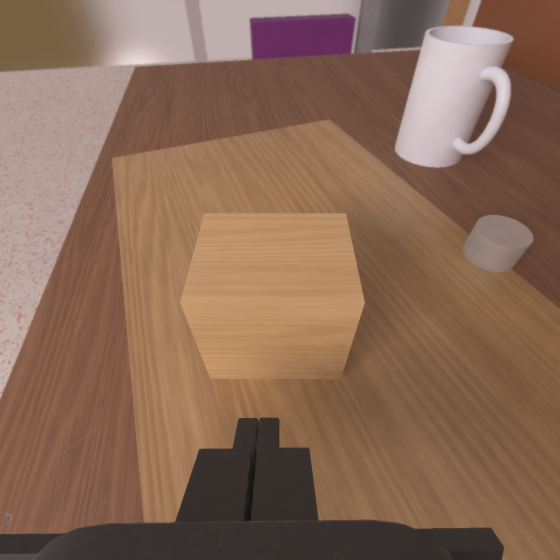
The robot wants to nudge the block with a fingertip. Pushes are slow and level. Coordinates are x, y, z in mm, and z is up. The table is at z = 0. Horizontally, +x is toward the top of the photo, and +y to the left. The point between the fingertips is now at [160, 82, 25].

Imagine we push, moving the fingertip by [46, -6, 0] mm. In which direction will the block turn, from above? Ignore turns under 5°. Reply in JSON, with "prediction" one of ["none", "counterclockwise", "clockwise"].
{"prediction": "none"}
